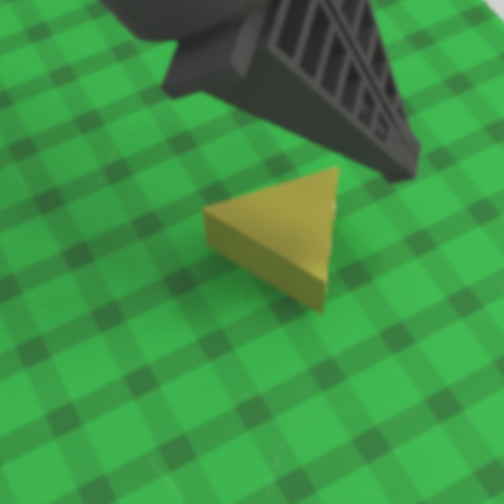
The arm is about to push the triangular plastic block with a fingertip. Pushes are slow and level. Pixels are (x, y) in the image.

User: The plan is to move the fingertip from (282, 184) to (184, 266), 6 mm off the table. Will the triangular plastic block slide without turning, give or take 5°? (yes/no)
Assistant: no
